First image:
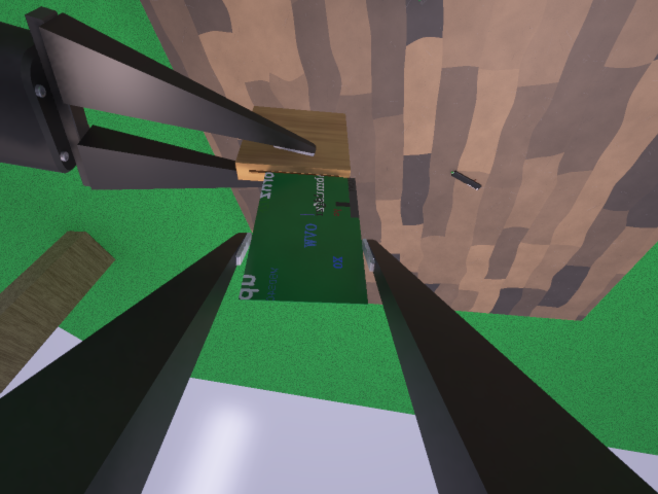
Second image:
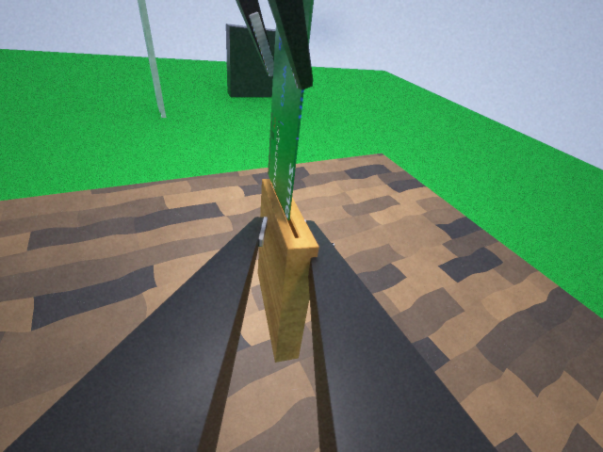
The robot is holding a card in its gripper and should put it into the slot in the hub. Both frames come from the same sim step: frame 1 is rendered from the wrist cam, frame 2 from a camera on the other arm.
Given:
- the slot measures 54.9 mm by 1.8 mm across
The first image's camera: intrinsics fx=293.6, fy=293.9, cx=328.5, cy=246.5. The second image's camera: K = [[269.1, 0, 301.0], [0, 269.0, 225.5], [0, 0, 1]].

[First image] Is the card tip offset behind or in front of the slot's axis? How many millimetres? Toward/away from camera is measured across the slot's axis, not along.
1.8 mm in front
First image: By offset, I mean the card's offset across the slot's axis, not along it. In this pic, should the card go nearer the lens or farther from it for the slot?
Farther
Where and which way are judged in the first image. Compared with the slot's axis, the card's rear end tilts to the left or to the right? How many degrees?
0°
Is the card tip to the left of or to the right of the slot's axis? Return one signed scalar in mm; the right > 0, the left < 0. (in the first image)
9.8
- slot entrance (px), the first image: (294, 174)
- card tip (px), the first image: (310, 175)
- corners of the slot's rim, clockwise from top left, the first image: (249, 170), (338, 176), (338, 178), (249, 172)
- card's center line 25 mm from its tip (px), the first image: (309, 203)
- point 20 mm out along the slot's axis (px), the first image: (292, 196)
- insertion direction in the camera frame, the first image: [-0.01, -0.77, 0.64]
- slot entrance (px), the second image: (283, 205)
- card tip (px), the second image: (276, 193)
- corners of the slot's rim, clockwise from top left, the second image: (271, 183), (275, 183), (299, 236), (294, 236)
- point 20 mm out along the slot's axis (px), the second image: (287, 165)
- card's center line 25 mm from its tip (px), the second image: (280, 143)
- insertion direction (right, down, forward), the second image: [-0.12, 0.85, 0.51]
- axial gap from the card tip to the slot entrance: 1.6 mm
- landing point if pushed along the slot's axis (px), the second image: (276, 196)
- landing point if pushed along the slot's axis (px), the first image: (310, 173)
